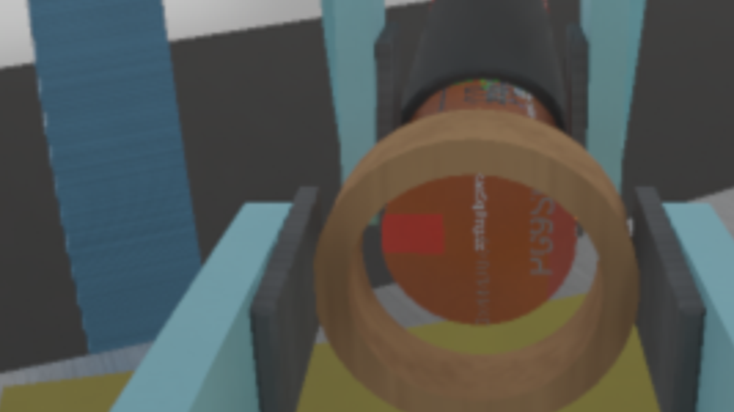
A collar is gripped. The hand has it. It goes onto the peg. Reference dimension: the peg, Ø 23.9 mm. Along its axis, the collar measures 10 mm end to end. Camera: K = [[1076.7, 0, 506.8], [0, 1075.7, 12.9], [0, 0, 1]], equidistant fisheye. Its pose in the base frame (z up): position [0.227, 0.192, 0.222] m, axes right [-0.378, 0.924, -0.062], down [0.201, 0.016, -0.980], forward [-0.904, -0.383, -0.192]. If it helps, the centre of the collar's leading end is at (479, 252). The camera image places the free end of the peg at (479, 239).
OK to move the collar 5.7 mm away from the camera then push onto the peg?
Yes. It's already straight, so go ahead.
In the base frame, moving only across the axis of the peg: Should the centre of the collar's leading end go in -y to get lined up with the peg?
yes
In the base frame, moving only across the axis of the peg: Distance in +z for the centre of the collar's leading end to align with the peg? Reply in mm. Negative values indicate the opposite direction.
-5.6
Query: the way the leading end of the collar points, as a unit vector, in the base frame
[-0.93, -0.36, 0.02]
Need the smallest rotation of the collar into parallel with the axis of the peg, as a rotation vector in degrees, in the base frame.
[0, 0, 2]
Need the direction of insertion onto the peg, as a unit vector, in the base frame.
[-0.92, -0.39, 0.02]
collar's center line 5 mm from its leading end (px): (477, 273)
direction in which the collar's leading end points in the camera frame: [0.02, -0.21, 0.98]
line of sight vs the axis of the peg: 24°
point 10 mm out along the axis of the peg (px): (477, 275)
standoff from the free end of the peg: 15.9 mm
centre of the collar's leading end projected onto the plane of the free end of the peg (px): (481, 197)
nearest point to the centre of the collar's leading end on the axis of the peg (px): (476, 299)
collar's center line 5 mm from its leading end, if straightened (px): (478, 273)
